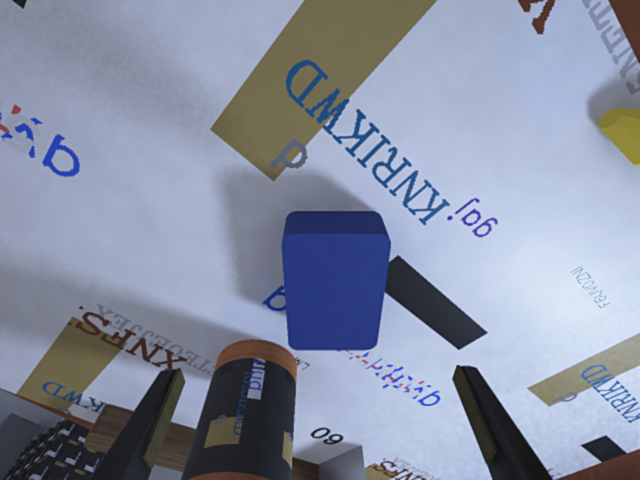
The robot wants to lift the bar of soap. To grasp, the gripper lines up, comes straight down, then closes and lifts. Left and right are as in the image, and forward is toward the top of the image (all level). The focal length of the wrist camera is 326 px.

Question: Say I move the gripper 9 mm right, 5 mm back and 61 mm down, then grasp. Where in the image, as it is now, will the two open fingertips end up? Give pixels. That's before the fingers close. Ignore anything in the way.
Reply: [240, 283] and [428, 281]

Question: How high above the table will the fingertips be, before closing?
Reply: 9 mm

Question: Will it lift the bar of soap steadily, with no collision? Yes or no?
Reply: Yes
